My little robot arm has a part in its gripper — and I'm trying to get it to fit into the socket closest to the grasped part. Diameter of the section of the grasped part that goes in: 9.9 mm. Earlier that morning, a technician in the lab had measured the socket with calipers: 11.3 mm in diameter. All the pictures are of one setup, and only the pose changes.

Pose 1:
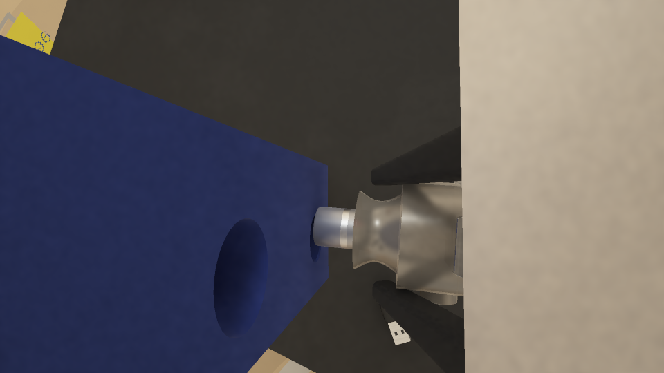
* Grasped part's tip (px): [317, 225]
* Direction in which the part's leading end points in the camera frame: [-0.98, -0.06, 0.19]
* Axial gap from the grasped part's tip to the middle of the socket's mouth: 0.5 mm

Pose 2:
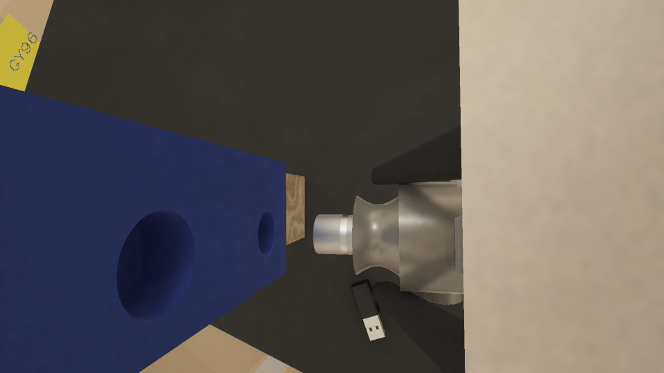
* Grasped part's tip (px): [317, 233]
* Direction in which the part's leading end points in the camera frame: [-0.98, 0.01, 0.20]
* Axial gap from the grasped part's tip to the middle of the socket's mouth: 13.5 mm

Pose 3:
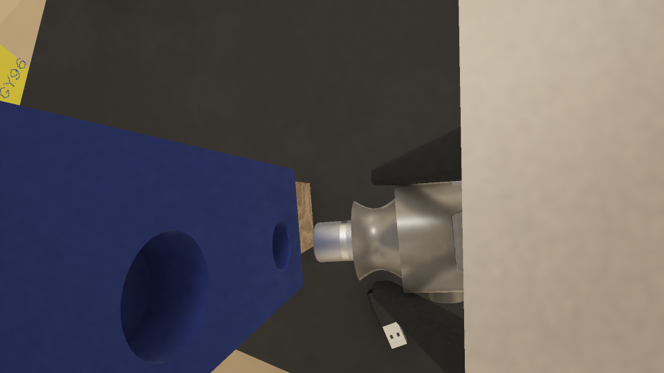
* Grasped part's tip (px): [318, 242]
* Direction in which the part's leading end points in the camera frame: [-0.97, 0.09, 0.20]
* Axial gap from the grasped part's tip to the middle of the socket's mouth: 7.6 mm

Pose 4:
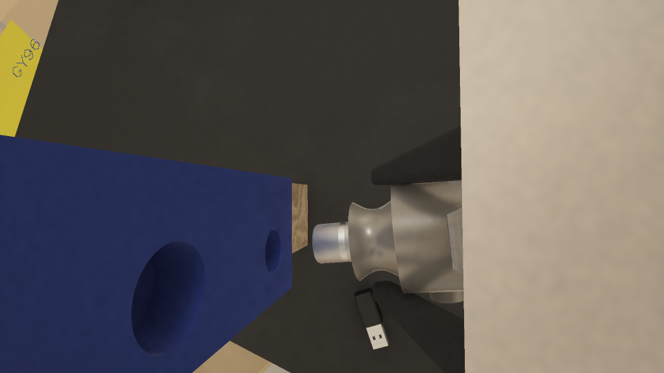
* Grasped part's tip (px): [318, 243]
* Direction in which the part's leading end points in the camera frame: [-0.96, 0.12, 0.25]
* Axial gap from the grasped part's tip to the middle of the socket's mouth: 11.8 mm

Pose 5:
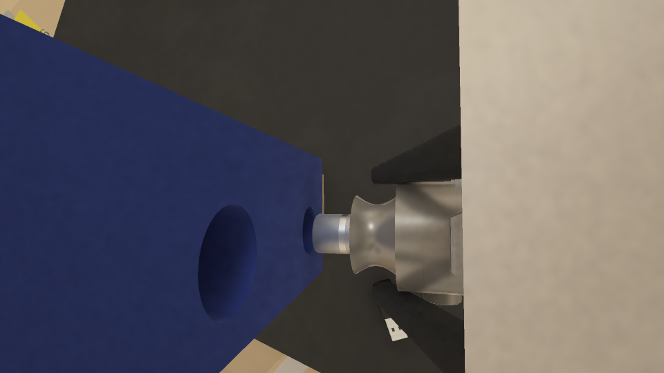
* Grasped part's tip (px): [317, 233]
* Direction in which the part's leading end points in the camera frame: [-0.97, 0.01, 0.25]
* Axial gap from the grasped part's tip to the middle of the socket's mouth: 1.9 mm

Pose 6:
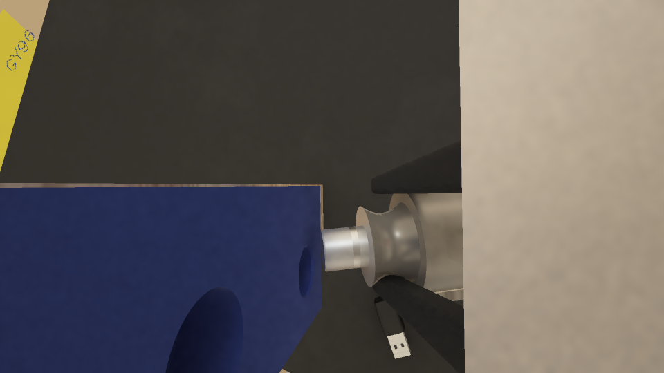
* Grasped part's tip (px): [322, 250]
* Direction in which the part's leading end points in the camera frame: [-0.99, 0.09, -0.12]
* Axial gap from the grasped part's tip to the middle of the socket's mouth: 3.2 mm

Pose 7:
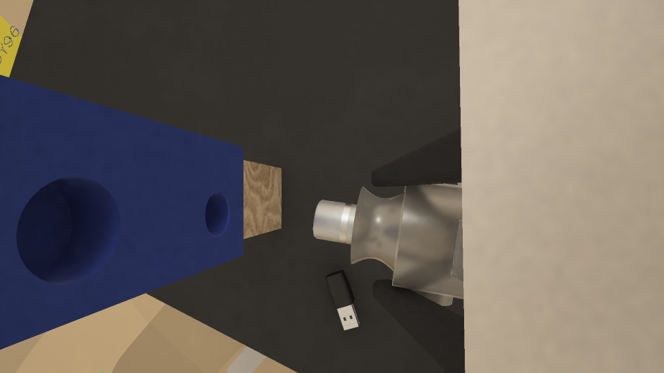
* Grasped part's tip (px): [318, 218]
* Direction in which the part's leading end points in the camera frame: [-0.97, -0.13, 0.20]
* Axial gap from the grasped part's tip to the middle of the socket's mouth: 26.9 mm
